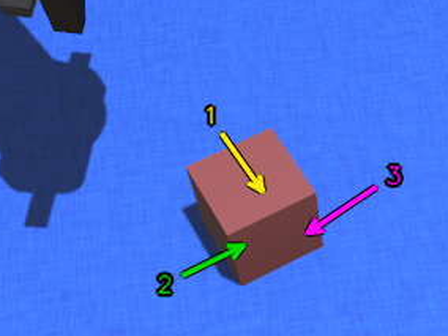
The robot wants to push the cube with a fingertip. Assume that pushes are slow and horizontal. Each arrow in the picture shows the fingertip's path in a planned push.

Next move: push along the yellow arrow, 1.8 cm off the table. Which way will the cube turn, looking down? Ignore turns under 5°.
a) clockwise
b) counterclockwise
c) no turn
a
